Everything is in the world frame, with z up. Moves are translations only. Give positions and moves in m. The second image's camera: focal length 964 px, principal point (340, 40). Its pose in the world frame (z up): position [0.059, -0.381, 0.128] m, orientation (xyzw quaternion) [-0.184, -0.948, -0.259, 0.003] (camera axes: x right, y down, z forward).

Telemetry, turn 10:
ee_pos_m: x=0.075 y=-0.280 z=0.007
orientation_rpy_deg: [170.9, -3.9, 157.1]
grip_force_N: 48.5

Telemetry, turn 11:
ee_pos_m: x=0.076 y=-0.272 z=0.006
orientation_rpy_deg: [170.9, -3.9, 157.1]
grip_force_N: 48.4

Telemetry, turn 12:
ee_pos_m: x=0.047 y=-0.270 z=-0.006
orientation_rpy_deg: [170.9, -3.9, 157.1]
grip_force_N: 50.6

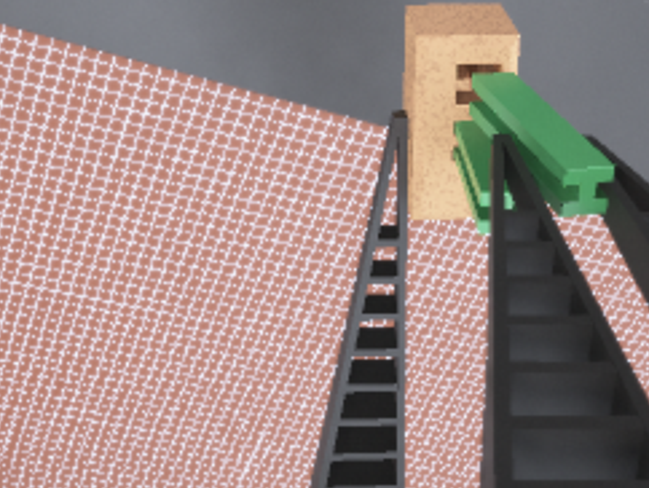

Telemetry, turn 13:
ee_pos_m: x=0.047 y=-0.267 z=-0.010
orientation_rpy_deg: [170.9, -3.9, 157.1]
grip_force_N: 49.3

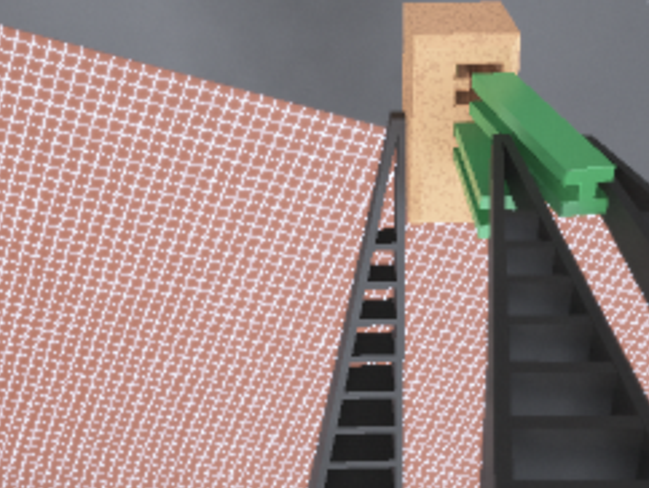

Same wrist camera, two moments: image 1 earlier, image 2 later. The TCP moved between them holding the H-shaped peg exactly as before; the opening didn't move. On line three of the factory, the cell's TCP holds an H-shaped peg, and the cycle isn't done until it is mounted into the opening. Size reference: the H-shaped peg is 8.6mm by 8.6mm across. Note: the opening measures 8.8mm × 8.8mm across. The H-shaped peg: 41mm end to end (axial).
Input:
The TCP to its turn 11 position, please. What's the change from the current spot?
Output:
x=0.029 y=-0.005 z=0.016

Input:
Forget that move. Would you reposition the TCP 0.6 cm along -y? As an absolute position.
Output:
x=0.047 y=-0.273 z=-0.010
